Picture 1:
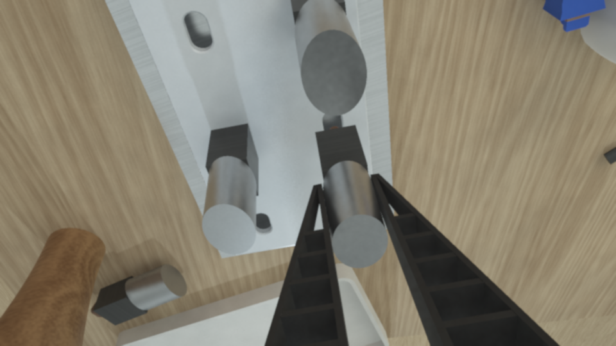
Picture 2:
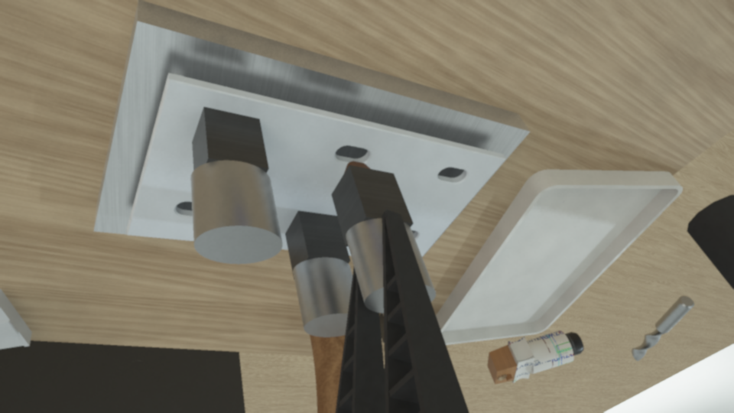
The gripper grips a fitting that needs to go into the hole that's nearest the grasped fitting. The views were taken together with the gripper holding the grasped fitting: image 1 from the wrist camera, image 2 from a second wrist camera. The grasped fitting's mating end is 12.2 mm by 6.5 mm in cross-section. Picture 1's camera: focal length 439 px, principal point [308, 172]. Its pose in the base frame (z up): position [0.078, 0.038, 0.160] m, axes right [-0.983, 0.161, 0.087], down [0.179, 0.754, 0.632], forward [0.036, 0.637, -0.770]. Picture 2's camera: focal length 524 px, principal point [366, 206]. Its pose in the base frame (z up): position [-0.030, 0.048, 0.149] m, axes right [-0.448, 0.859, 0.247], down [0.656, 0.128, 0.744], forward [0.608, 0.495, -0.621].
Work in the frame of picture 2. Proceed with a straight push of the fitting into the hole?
Yes. It's lined up and straight, so push it straight in.
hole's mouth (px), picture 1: [333, 126]
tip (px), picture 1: [334, 134]
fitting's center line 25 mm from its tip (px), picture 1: [344, 177]
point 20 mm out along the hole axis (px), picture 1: [340, 158]
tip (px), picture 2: [356, 166]
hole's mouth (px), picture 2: [353, 155]
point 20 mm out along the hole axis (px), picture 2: [367, 197]
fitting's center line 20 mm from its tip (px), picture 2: [371, 209]
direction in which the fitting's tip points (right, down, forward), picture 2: [-0.25, -0.75, 0.62]
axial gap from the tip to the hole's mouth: 5.2 mm
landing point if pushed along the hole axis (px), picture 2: [353, 155]
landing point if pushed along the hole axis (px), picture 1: [333, 126]
